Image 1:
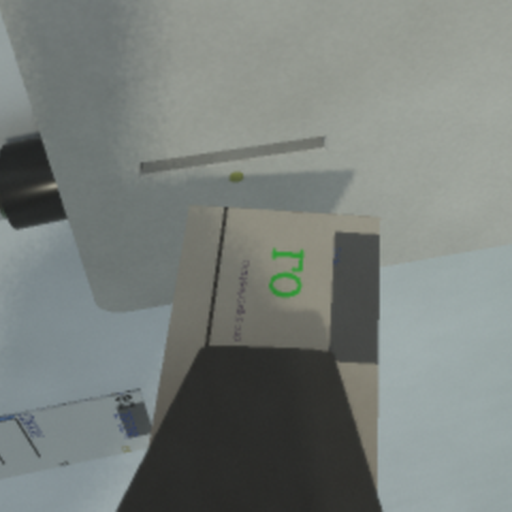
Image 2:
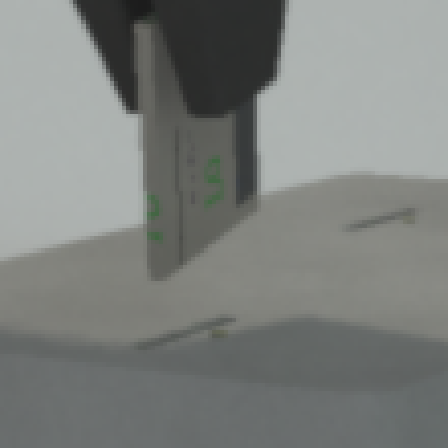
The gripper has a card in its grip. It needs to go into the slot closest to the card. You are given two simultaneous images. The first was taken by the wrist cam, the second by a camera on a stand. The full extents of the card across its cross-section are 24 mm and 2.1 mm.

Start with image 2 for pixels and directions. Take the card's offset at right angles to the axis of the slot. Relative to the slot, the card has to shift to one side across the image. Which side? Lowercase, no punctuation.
left
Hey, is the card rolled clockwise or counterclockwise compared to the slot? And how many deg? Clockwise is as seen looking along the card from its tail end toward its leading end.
0 deg
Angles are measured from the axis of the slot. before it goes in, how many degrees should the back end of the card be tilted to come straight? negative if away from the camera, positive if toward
-15°
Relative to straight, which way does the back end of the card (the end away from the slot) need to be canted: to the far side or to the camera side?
Far side
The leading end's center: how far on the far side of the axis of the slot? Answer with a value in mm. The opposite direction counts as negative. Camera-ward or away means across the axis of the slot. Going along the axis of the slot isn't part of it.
5
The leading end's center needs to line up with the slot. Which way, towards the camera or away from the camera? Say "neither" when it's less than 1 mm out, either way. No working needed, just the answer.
Towards
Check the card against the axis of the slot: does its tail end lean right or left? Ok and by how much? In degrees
2 deg left
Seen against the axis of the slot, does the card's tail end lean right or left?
Left
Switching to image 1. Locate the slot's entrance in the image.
[234, 156]
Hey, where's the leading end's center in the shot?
[285, 213]
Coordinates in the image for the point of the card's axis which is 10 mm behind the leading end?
[278, 291]
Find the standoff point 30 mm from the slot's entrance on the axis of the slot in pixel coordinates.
[269, 380]
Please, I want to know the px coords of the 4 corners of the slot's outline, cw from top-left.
[139, 164], [325, 137], [324, 149], [142, 176]
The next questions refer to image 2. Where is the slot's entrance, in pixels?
[186, 331]
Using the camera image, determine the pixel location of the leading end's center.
[205, 244]
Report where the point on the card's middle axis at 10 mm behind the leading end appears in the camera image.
[201, 167]
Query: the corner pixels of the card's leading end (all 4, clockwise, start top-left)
[148, 279], [244, 206], [259, 209], [163, 283]
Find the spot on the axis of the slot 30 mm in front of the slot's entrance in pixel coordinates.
[185, 82]
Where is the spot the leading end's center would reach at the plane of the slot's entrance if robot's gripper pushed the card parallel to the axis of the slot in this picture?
[205, 324]
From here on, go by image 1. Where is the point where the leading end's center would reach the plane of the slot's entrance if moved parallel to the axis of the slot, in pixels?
[272, 149]
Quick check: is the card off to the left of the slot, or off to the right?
It's off to the right.
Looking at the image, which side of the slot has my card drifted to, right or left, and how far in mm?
Right, 5 mm
